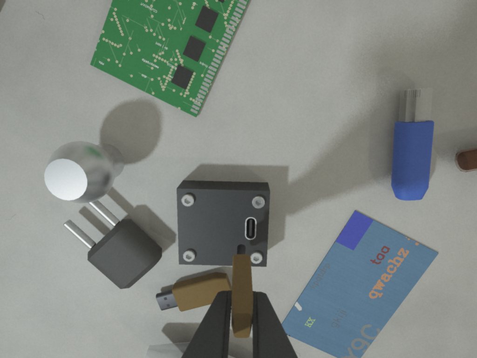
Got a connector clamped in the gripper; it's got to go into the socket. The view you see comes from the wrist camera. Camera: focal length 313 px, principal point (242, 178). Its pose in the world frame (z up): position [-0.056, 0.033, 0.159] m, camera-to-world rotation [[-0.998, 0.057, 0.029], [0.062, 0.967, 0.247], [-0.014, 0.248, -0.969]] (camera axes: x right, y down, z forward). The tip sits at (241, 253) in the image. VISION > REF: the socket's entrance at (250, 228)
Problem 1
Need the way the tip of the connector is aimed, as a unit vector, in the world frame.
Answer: [0.02, -0.13, -0.99]

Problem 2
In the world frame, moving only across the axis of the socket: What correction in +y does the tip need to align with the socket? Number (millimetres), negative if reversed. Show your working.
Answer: Move right ≈ 4.5 mm, along [-1.00, 0.07, 0.00]
Move away from the camera ≈ -8.7 mm, along [0.07, 1.00, 0.00]
y: 4.5 × 0.07 + -8.7 × 1.0 = -8.4 mm
Final answer: -8.4

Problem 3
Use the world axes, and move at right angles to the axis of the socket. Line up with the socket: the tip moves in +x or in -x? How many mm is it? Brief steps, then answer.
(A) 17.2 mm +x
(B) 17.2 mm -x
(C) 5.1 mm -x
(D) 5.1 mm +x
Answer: Move right ≈ 4.5 mm, along [-1.00, 0.07, 0.00]
Move away from the camera ≈ -8.7 mm, along [0.07, 1.00, 0.00]
x: 4.5 × -1.0 + -8.7 × 0.07 = -5.1 mm
Final answer: C

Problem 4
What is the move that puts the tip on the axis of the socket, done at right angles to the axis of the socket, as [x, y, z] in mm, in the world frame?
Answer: [-5.1, -8.4, 0.0]

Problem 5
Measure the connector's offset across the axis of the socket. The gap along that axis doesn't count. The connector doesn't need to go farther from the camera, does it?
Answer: No, it doesn't.

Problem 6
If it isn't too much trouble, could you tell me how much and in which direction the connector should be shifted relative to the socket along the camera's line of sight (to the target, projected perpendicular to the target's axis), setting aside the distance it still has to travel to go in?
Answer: 8.7 mm toward the camera

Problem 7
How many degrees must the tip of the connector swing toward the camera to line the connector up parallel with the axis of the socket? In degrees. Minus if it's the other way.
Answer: -7

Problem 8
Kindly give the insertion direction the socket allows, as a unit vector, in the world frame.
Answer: [0.00, 0.00, -1.00]

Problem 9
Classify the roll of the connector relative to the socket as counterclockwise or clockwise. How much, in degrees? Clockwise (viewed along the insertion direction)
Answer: 0°
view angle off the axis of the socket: 24°
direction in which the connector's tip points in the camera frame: [-0.01, -0.37, 0.93]
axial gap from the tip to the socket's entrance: 9.4 mm
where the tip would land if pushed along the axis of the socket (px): (241, 244)
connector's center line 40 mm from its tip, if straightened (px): (239, 308)
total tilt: 8°
